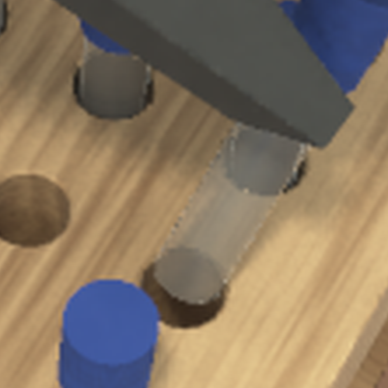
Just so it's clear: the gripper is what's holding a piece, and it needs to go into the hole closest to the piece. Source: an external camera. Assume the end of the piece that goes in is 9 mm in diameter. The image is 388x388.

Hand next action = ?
Tilt the piece's top 16° left and 22° closer to the camera, pivoting on its tip. Then guide it straight in.
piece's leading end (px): (184, 280)
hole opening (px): (183, 287)
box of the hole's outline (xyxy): [140, 250, 225, 325]
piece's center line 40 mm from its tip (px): (330, 40)
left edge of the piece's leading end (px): (155, 267)
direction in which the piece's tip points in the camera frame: [-0.35, 0.71, 0.61]
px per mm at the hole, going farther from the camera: 6.9
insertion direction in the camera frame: [0.00, 0.51, 0.86]
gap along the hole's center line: 2 mm
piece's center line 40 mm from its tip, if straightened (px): (218, 105)
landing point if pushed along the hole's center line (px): (182, 288)
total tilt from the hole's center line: 27°
